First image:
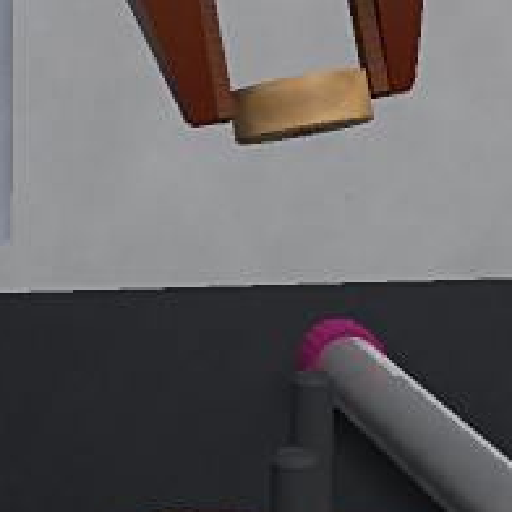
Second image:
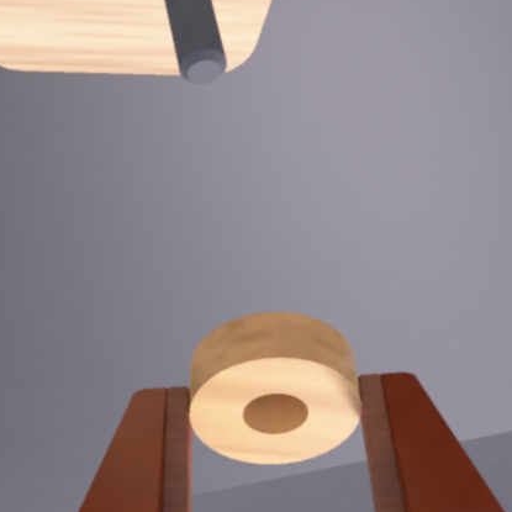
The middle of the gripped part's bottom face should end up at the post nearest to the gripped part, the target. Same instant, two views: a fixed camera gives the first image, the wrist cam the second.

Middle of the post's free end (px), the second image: (204, 72)
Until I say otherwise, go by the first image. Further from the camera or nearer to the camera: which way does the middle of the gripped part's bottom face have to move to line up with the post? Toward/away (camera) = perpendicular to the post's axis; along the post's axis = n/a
Further
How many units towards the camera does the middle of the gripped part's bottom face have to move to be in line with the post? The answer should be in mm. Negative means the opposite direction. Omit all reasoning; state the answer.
-1.1
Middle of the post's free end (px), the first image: (294, 452)
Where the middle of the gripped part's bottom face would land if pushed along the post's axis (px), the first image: (296, 454)
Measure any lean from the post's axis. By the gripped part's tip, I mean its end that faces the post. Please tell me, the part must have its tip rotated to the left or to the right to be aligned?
To the left.
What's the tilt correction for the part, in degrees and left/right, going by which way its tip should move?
12° left
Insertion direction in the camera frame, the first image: [-0.02, 0.99, 0.15]
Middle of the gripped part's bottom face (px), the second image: (272, 366)
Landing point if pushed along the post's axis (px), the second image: (205, 77)
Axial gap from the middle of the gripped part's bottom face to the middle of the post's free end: 42.8 mm
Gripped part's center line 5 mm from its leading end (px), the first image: (298, 93)
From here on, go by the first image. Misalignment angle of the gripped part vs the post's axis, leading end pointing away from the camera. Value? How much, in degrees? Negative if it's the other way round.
-14
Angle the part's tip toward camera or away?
away
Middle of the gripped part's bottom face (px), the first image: (305, 132)
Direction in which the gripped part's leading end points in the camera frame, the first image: [0.18, 0.98, -0.10]
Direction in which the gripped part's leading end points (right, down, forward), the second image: [-0.02, -0.68, 0.73]
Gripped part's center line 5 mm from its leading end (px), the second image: (274, 403)
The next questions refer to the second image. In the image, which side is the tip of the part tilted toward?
Right
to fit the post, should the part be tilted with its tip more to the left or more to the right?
left
